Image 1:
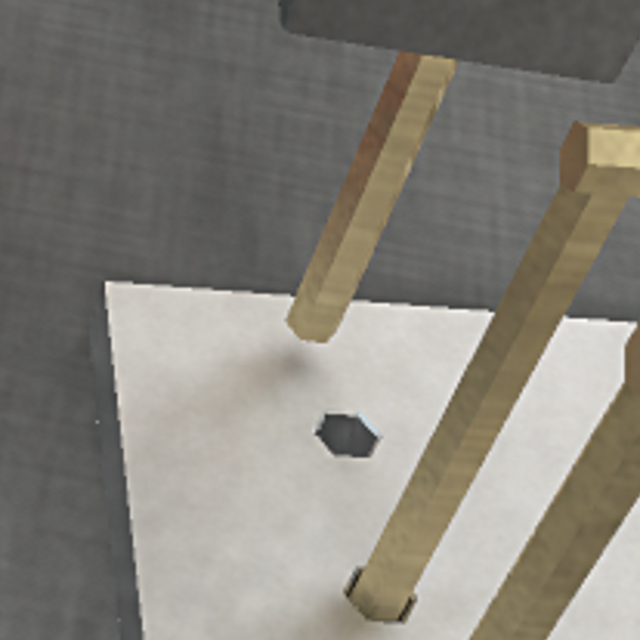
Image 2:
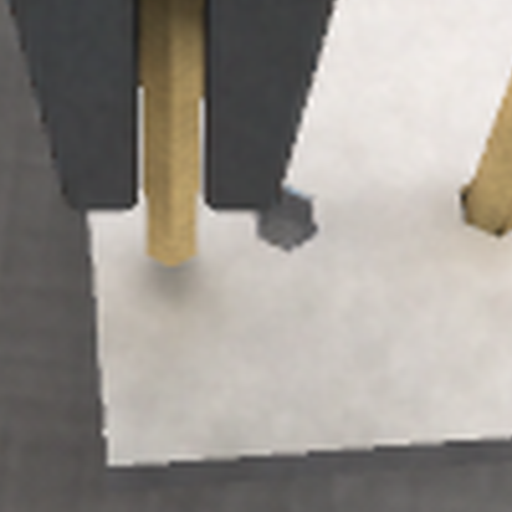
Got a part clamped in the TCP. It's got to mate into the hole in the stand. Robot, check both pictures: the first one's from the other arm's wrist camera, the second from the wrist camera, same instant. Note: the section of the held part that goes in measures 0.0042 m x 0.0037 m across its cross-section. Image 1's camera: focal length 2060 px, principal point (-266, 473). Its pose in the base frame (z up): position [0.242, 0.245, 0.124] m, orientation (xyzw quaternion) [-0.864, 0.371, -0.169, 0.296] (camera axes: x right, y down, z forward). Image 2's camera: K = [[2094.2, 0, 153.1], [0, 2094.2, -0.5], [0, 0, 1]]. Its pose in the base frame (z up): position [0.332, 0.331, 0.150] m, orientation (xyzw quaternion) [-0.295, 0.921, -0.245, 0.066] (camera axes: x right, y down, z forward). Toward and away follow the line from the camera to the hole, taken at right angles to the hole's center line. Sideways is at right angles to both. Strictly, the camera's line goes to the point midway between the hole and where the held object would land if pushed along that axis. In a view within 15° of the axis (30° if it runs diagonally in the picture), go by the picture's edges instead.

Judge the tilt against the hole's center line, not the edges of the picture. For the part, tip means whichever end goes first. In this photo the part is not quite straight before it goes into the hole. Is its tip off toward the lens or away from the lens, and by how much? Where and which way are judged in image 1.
Toward the lens, 2°
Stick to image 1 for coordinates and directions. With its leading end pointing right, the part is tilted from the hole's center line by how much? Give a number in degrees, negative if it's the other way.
-1
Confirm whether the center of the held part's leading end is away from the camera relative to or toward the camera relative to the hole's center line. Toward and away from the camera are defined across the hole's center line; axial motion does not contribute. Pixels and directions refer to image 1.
Away
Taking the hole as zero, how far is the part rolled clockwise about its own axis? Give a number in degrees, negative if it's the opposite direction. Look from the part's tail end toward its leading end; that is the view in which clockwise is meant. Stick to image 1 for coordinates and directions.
5
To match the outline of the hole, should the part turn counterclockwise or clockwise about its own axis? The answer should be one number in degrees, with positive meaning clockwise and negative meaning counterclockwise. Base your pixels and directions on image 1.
-5
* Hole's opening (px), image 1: (347, 432)
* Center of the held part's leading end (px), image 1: (310, 327)
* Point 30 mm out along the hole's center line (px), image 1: (482, 138)
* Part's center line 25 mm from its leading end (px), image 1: (420, 77)
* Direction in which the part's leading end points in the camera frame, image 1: [-0.10, 0.65, 0.75]
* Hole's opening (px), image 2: (287, 217)
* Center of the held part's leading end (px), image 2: (171, 242)
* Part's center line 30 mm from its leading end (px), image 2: (171, 38)
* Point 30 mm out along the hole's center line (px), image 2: (324, 25)
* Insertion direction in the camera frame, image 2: [-0.02, 0.49, 0.87]
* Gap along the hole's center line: 2.2 mm
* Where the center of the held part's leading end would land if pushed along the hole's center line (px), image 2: (170, 253)
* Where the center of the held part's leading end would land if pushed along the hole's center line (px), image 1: (302, 346)
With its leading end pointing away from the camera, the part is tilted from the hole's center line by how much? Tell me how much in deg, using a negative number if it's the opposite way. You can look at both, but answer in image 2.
-1
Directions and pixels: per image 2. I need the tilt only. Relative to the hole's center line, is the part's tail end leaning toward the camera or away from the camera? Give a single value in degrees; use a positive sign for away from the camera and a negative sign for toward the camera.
1
